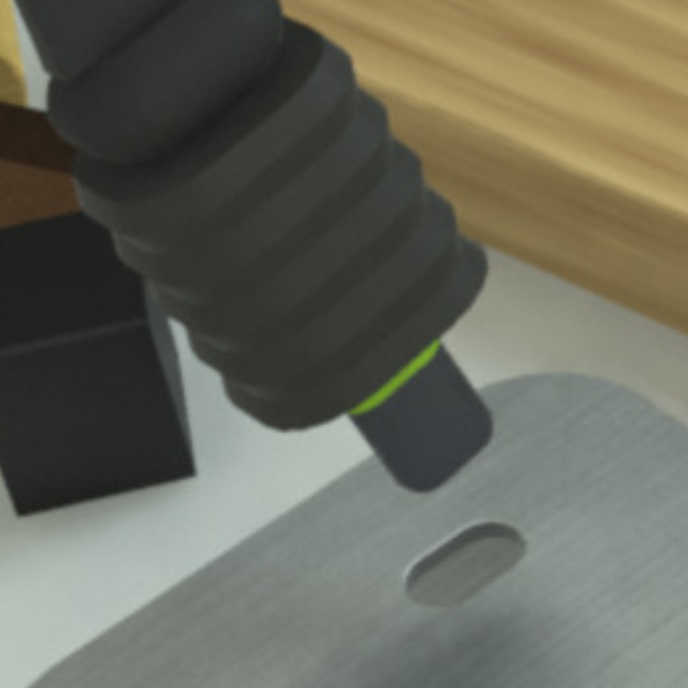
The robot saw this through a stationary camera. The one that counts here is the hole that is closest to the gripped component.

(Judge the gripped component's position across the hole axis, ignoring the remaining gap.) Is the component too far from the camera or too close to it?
Too far from the camera, by 1 mm.
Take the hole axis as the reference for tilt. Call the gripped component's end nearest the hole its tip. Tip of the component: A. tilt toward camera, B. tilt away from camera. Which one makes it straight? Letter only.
B
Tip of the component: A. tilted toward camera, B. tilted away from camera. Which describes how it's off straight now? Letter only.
A
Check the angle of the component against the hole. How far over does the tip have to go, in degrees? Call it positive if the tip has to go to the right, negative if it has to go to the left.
-19°
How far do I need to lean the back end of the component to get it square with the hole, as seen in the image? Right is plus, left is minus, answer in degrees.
19°
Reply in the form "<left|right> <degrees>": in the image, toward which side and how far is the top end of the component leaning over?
left 19
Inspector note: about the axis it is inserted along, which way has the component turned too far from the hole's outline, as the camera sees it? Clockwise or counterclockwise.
clockwise
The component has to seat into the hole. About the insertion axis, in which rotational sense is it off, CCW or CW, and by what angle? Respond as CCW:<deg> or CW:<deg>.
CW:3
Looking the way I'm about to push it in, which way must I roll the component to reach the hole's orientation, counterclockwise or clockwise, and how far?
Counterclockwise, 3°.
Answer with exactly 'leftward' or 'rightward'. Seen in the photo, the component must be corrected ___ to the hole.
leftward
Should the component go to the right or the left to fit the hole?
It should go to the left.
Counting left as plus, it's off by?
-1 mm
